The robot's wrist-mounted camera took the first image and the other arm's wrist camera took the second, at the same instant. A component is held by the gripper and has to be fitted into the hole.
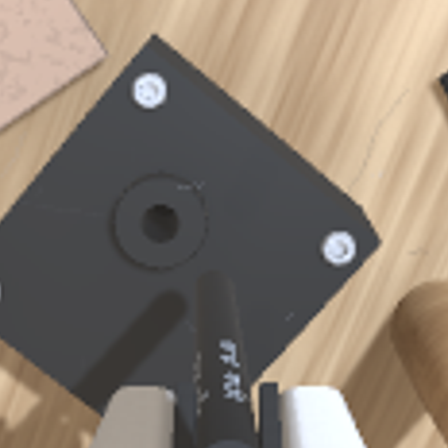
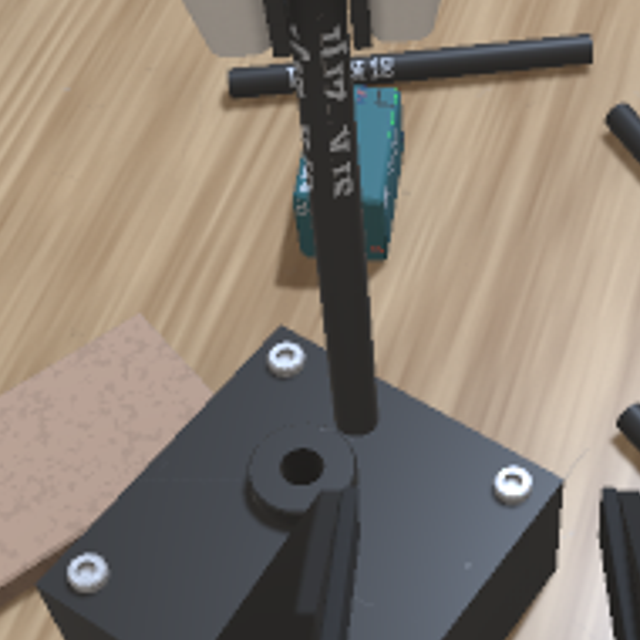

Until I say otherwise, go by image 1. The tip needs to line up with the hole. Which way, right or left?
Left
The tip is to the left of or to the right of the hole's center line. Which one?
Right
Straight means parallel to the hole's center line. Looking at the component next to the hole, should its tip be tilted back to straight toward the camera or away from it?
Its tip should be tilted back toward the camera.
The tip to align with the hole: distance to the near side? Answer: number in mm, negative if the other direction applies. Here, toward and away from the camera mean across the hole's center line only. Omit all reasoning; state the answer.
+5.0
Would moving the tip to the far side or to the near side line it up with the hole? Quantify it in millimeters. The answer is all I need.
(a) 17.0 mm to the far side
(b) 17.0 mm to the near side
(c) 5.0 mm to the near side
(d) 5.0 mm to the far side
c
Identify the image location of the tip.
x=213, y=289
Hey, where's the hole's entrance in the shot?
x=160, y=223
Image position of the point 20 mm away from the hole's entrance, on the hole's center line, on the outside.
x=154, y=256
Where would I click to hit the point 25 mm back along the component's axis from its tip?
x=217, y=330
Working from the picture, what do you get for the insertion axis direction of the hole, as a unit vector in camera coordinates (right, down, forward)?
[-0.01, -0.25, 0.97]
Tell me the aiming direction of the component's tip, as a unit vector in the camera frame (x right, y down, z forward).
[-0.03, -0.16, 0.99]
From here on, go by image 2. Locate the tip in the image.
x=356, y=419
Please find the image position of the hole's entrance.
x=302, y=466
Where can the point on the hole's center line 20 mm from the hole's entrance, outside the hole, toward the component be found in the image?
x=286, y=384
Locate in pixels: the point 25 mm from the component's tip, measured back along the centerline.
x=343, y=284
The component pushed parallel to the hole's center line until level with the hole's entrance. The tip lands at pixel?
x=366, y=493
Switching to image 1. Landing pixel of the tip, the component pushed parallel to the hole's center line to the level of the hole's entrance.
x=213, y=256
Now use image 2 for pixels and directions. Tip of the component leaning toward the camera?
Yes
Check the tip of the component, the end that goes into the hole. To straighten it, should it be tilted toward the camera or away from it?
Away from it
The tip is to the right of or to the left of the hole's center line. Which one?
Right
